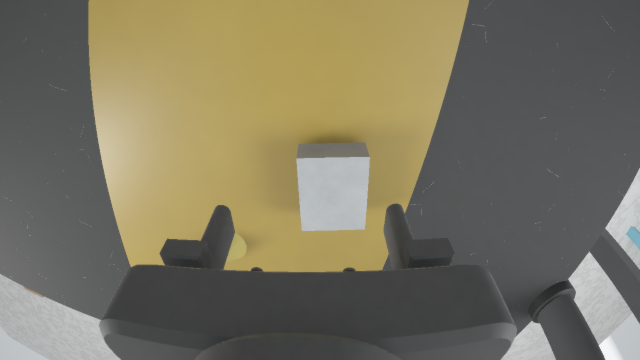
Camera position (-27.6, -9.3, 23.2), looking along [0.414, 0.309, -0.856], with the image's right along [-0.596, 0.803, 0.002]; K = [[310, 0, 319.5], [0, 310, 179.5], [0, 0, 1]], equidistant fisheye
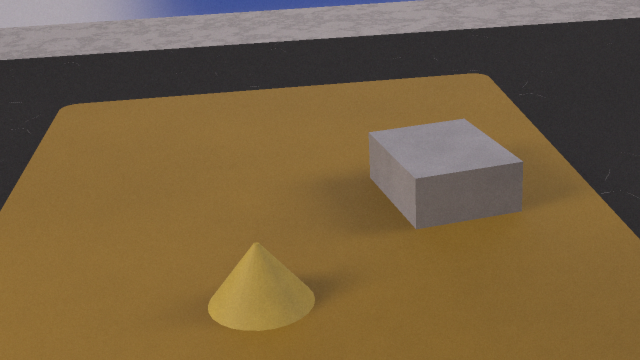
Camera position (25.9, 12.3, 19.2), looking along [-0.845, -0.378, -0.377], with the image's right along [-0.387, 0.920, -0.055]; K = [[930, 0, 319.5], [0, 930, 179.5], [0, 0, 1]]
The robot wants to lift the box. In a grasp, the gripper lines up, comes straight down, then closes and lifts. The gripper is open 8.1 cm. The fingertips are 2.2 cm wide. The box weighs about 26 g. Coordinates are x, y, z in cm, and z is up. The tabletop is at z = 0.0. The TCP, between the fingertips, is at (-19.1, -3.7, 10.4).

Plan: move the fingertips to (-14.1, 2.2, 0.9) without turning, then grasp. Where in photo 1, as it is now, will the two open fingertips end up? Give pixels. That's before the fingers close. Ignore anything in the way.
(288, 219) and (376, 218)

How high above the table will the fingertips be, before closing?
0.9 cm

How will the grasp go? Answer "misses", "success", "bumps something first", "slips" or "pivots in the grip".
success
